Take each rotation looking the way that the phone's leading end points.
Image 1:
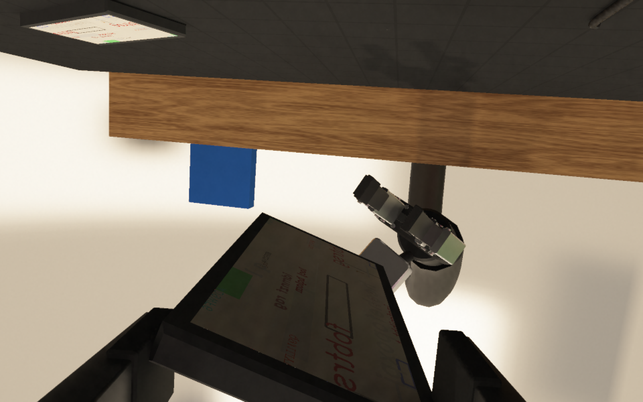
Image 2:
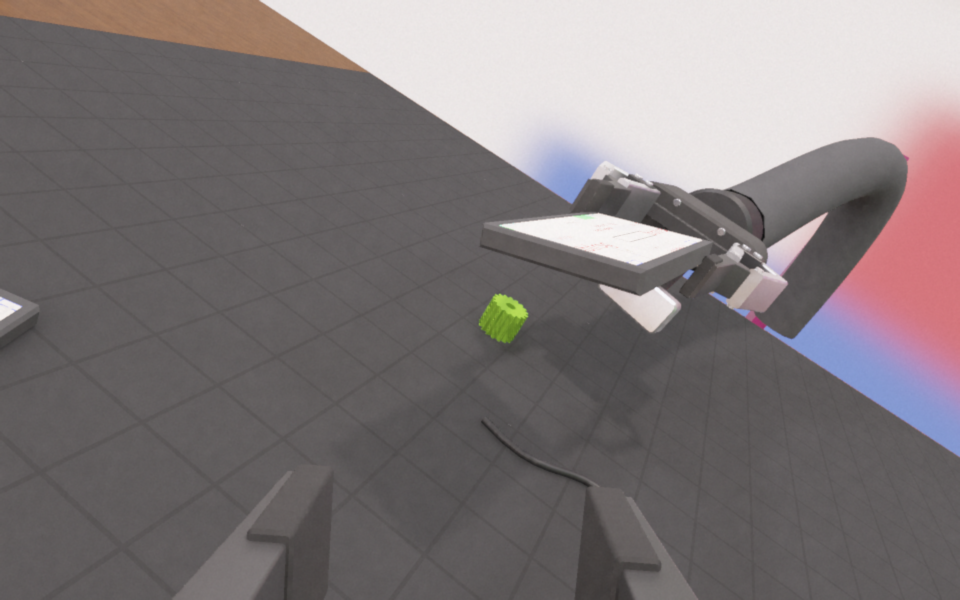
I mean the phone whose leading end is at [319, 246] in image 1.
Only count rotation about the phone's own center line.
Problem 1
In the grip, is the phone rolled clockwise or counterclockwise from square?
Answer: clockwise
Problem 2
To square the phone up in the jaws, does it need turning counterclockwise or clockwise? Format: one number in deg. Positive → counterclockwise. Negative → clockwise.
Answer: 20
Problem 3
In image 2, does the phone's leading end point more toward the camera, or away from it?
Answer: toward
